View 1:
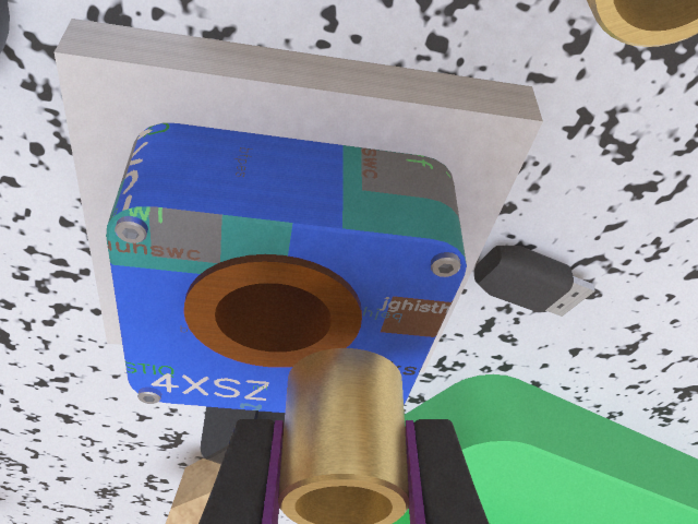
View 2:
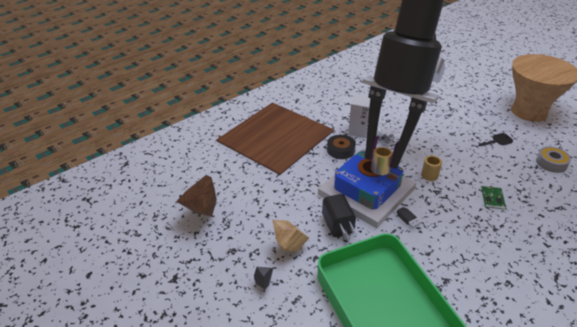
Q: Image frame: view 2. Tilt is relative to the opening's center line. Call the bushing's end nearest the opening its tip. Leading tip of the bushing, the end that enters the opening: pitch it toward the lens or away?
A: Away
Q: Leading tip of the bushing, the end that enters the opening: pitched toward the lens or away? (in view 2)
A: Toward the lens
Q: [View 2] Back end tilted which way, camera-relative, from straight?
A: Away from the camera.
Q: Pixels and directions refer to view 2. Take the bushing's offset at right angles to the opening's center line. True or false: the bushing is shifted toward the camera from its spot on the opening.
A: True
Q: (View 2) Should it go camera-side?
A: No.
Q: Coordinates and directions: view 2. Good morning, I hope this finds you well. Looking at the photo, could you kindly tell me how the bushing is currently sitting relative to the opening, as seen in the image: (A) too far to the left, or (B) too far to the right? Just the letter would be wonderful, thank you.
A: B
